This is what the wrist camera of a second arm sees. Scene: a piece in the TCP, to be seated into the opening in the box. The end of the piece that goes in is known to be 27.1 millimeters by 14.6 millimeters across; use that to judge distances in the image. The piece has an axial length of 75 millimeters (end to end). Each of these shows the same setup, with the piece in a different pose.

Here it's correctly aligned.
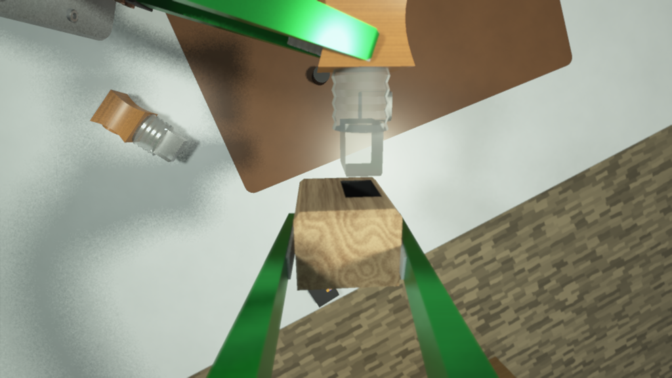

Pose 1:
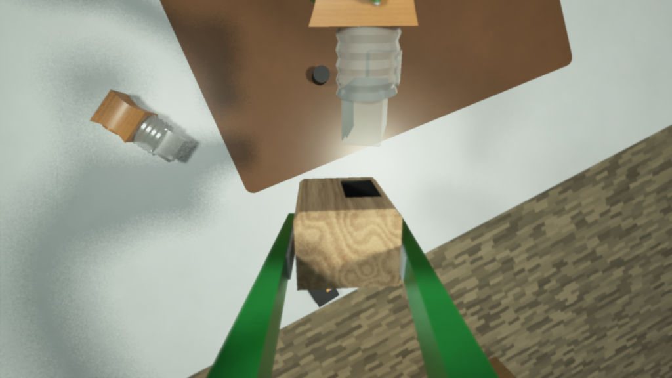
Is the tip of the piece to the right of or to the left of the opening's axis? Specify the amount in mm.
2.5 mm right

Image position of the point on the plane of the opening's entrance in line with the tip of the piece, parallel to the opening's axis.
(365, 190)

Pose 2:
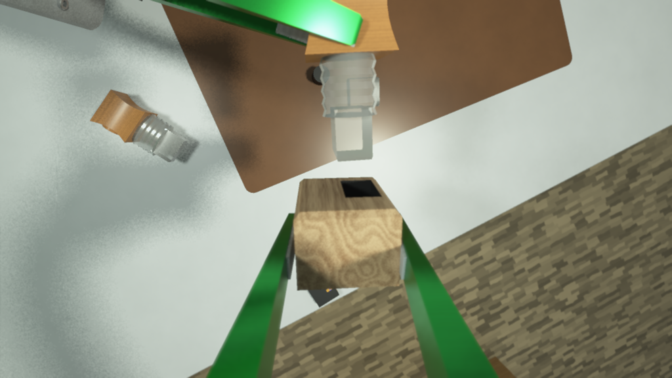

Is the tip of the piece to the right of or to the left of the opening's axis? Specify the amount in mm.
3.7 mm left

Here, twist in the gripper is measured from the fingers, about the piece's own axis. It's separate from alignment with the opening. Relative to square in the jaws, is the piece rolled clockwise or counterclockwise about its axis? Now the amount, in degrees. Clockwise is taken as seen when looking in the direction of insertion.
0 deg

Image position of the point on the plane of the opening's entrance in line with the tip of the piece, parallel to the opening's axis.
(351, 184)

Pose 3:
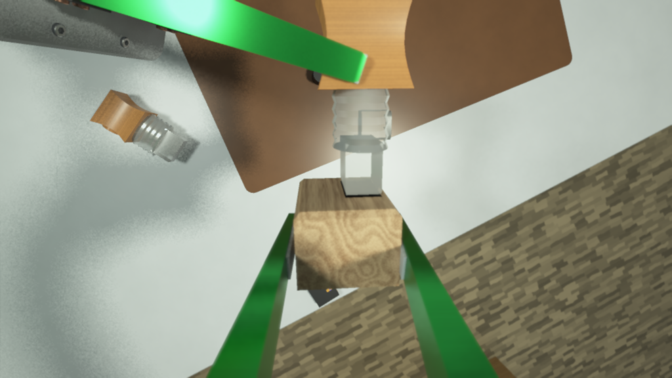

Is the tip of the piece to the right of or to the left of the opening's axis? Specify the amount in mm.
0.0 mm

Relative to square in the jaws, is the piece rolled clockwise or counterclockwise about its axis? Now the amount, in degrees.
13 deg counterclockwise

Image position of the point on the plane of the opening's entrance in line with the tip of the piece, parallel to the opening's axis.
(359, 188)

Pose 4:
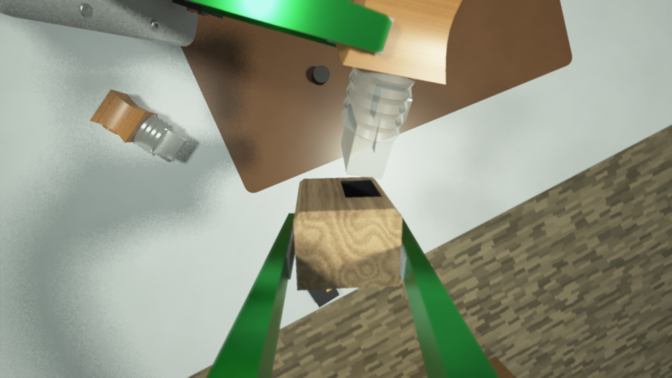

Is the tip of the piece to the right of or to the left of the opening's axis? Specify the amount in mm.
0.0 mm

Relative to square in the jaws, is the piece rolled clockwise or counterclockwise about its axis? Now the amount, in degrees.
24 deg counterclockwise

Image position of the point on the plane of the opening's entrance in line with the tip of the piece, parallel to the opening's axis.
(359, 189)

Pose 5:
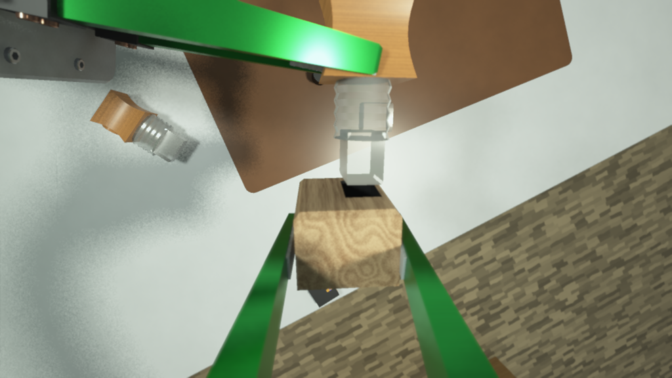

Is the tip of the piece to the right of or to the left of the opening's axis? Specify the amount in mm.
0.0 mm

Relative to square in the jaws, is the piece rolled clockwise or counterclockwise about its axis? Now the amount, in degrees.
0 deg

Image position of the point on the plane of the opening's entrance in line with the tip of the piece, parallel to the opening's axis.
(359, 188)
